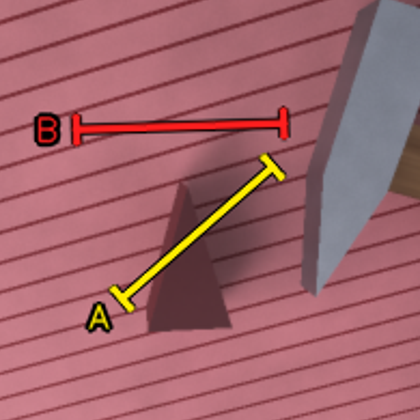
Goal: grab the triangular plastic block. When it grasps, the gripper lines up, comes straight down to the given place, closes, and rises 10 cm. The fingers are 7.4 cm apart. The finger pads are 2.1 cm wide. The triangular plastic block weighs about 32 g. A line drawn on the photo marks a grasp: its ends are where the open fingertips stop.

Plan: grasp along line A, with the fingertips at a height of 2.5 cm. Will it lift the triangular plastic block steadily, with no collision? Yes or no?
Yes
